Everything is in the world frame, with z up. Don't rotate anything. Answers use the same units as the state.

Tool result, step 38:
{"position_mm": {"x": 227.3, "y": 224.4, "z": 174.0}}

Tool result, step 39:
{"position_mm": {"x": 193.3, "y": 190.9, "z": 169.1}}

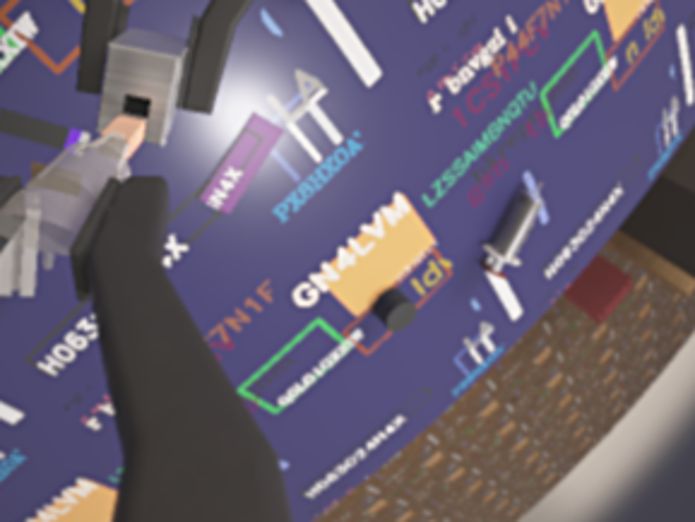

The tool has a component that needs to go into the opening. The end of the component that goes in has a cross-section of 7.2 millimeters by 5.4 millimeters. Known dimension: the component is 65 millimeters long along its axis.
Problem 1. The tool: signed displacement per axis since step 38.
{"x": -34.0, "y": -33.5, "z": -4.9}
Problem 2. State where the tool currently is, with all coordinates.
{"x": 193.3, "y": 190.9, "z": 169.1}
